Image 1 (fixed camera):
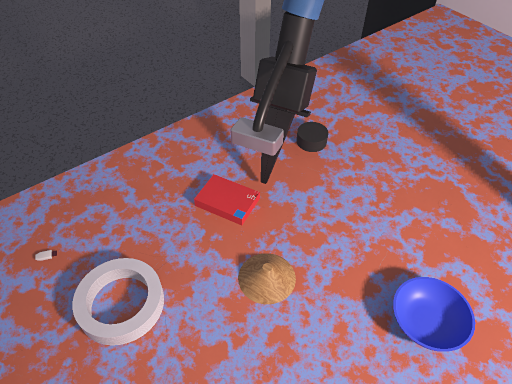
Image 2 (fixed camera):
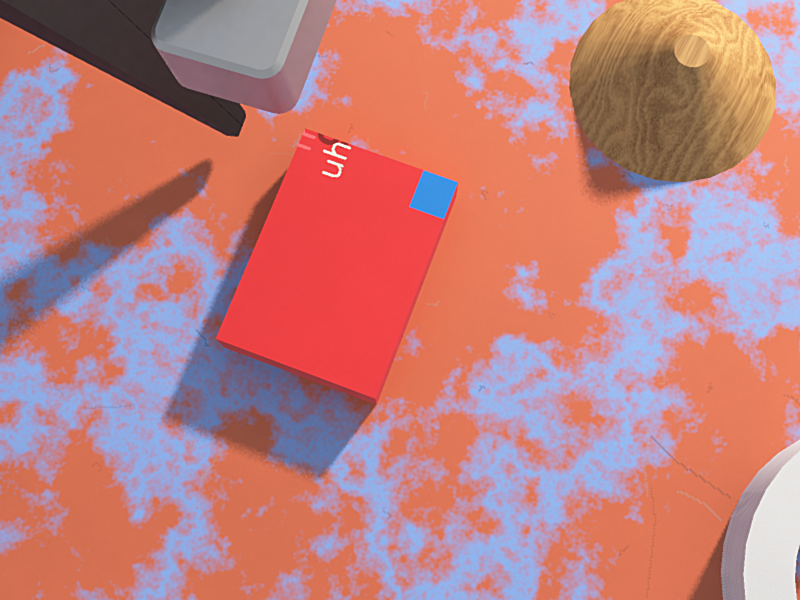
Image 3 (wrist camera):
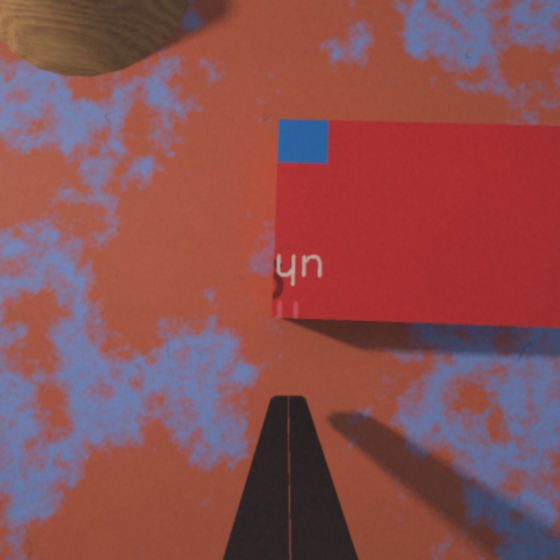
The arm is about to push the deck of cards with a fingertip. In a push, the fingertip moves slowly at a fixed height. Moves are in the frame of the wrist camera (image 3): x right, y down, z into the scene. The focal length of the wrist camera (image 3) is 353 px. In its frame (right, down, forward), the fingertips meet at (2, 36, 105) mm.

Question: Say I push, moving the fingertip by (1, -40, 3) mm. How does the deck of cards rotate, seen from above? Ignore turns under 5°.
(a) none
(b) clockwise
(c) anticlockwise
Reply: b
